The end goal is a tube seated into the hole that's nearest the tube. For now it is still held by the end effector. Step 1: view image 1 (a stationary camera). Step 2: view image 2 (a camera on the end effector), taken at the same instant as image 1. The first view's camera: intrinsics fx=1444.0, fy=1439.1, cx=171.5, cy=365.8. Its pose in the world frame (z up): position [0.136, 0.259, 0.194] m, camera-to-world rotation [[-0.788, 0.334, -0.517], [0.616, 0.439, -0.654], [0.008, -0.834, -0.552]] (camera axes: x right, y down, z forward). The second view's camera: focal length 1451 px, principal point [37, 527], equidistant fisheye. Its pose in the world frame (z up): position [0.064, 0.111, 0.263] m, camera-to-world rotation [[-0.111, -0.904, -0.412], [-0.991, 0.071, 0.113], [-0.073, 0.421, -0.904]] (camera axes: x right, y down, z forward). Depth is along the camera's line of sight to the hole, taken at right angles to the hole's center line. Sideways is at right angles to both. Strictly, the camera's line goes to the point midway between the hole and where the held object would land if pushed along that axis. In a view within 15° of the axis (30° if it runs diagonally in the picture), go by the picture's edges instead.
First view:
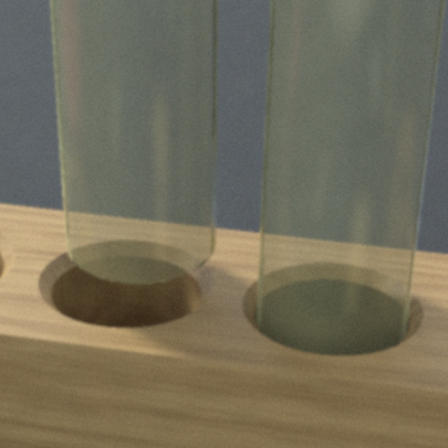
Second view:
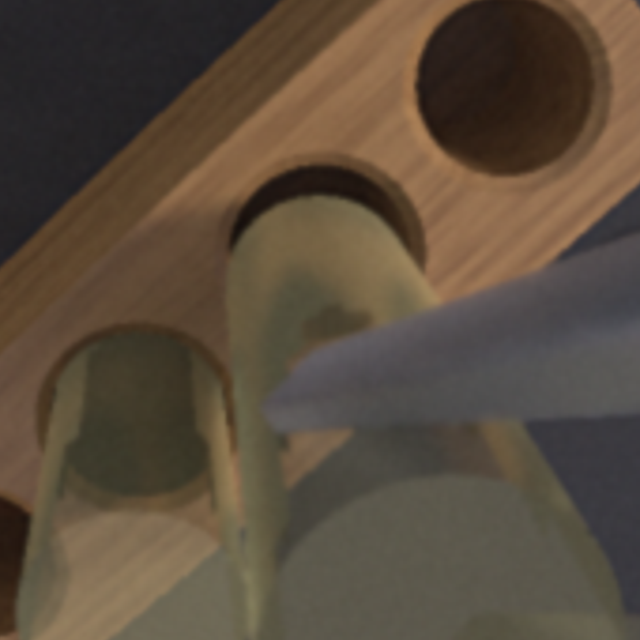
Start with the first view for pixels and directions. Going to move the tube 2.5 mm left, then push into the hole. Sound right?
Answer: No. Swing the tube's tail end 3° to the far side, pivoting on its leading end. Then make that move, and guide it straight in.
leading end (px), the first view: [141, 247]
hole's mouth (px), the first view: [126, 281]
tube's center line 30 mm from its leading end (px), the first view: [136, 77]
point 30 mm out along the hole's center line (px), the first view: [124, 112]
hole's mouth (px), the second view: [321, 257]
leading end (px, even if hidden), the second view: [318, 286]
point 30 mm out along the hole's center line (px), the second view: [350, 322]
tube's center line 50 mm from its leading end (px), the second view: [358, 401]
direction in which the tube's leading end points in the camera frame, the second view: [0.10, -0.38, 0.92]
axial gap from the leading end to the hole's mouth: 6.2 mm
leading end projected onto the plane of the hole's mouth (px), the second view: [313, 274]
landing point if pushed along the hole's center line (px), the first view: [141, 280]

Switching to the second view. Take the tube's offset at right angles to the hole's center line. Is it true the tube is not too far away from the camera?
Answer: No
